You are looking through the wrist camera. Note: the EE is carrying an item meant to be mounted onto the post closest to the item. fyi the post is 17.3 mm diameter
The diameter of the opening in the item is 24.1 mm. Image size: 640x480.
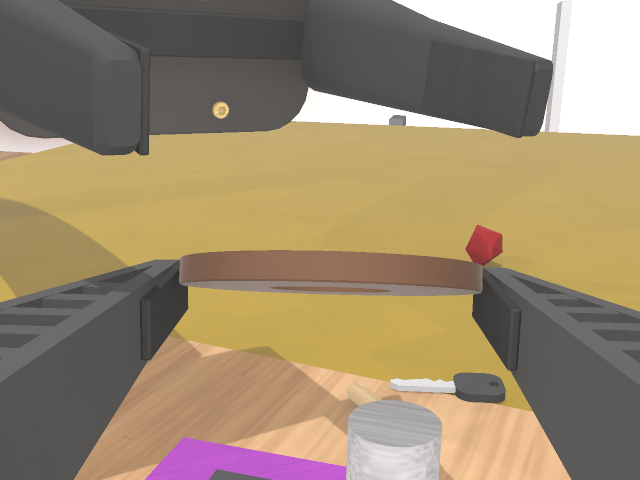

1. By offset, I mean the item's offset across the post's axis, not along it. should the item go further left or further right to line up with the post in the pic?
further right
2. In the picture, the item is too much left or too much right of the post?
Too much left
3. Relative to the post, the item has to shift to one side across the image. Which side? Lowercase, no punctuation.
right
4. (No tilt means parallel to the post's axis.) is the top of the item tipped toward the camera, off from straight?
no
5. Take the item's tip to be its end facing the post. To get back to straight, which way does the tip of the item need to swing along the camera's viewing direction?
Away from the camera
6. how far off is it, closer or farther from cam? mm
farther, 13.5 mm
